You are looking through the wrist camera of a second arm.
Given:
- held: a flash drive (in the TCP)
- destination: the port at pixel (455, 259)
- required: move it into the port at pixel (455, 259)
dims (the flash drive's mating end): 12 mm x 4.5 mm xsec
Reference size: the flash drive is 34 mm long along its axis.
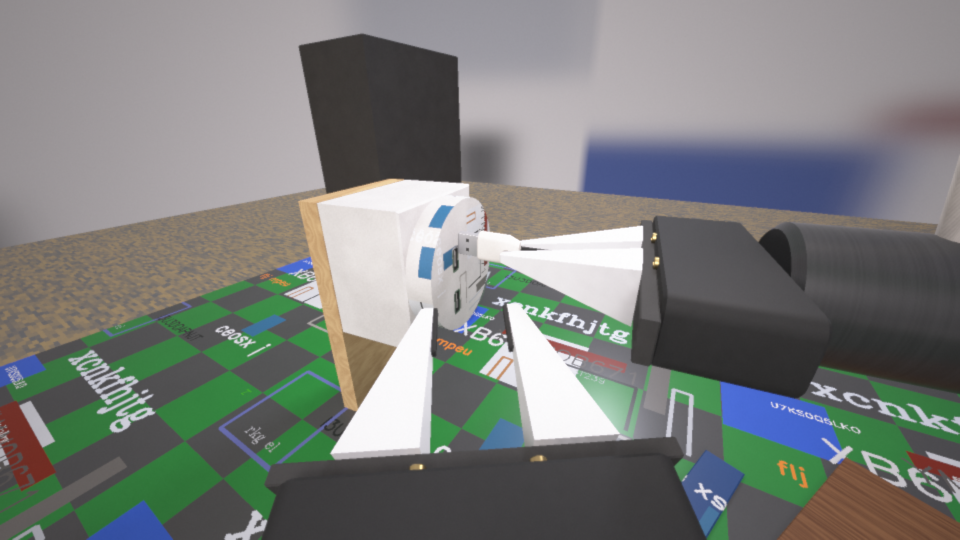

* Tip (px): [459, 242]
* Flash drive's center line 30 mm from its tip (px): [511, 250]
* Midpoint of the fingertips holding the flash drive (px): [506, 251]
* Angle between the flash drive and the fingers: 3.6 deg
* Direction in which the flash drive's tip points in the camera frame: [-0.93, -0.17, 0.31]

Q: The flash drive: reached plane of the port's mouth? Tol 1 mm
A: Yes
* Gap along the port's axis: 0 mm
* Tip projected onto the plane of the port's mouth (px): [458, 242]
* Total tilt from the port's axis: 3.6 deg
